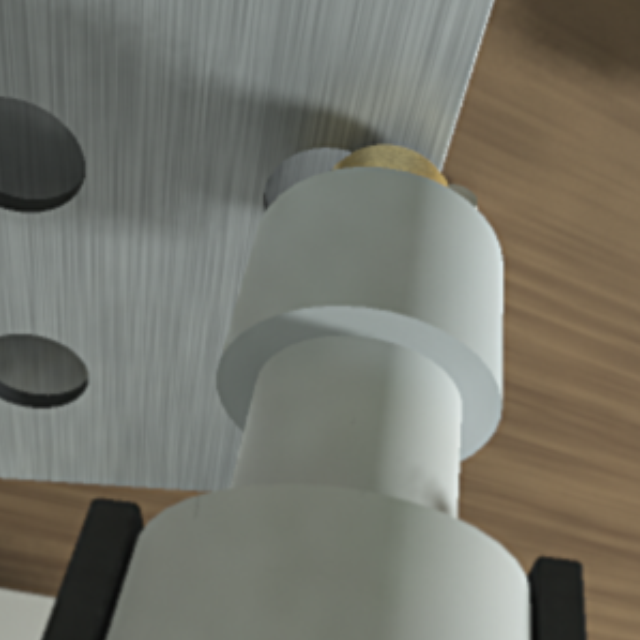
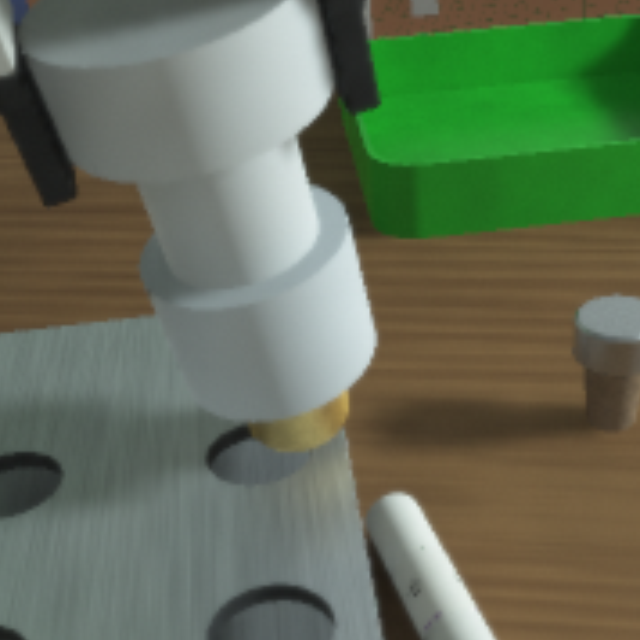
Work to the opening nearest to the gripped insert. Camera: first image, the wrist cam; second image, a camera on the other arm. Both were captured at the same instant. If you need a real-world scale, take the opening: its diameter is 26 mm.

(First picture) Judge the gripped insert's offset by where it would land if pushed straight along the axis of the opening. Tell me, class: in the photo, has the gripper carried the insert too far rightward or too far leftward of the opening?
It has carried it too far rightward.
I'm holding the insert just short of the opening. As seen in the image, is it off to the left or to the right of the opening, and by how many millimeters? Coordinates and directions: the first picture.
To the right, 12.8 mm
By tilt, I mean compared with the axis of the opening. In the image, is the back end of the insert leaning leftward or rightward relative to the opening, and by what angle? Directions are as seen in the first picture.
Leftward, 10°
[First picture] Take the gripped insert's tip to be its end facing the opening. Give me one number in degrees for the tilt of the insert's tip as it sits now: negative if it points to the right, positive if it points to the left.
-10°
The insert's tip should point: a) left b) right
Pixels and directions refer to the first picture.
a
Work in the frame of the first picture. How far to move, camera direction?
3.9 mm away from the camera.
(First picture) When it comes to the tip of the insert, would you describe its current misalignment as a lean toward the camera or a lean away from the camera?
Toward
